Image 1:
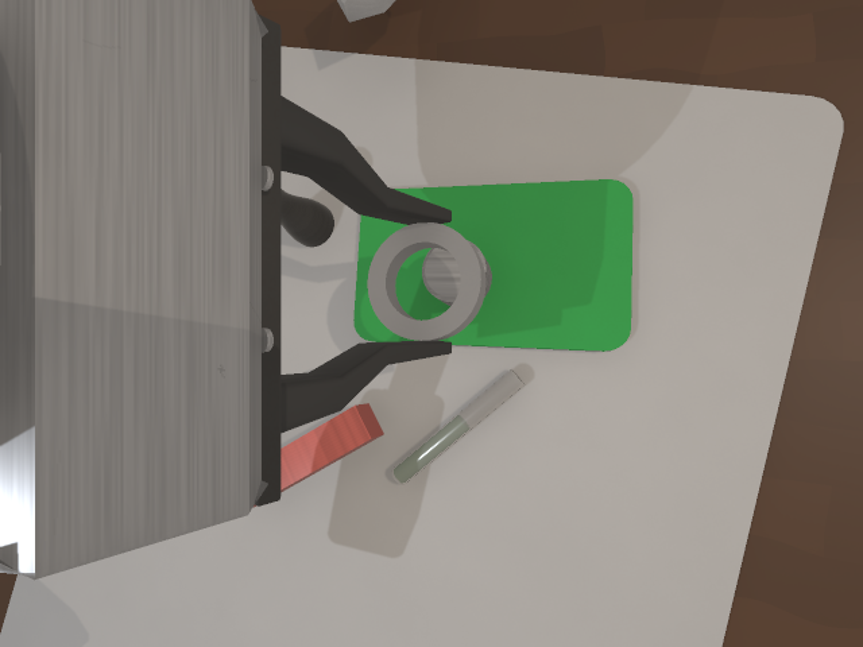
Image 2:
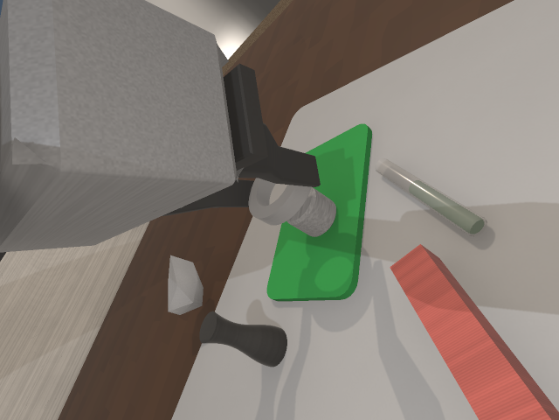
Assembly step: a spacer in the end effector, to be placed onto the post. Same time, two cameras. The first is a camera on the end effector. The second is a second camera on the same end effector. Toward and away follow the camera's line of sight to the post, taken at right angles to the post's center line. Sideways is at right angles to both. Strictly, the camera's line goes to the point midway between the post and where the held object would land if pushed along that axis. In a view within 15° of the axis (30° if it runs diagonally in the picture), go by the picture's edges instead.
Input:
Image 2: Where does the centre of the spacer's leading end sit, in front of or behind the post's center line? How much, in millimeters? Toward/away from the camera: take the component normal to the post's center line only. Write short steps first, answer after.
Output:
Image 2: leading end at (285, 191), post at (298, 203)
Image 1: leading end at (430, 284), post at (452, 268)
Let g be the gap along the axis, d the offset away from image 2's camera, and s the offset downward in image 2
s ≈ -2.2 mm
In image 2 it looks 8.8 mm out along the axis: 0.85 g + 0.53 d = 8.8
In image 1 it looks -9.2 mm across the axis (right is positive): 0.99 d - 0.14 s = -9.2
Solving: g = 16.3 mm, d = -9.6 mm
Final answer: in front, 9.6 mm
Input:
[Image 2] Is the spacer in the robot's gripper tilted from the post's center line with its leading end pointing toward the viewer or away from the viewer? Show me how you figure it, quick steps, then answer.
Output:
If it were straight, the spacer would be seen about 61° from end-on
It's seen about 58° from end-on
Its back end leans 61 - 58 = 3° toward the viewer, so its leading end points away from the viewer
Final answer: away
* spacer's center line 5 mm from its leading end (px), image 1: (425, 282)
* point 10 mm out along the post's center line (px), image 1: (446, 263)
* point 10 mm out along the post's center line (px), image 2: (285, 195)
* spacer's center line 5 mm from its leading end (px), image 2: (278, 186)
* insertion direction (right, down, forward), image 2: [0.75, 0.44, 0.50]
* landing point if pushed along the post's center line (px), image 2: (308, 205)
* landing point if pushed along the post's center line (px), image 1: (441, 292)
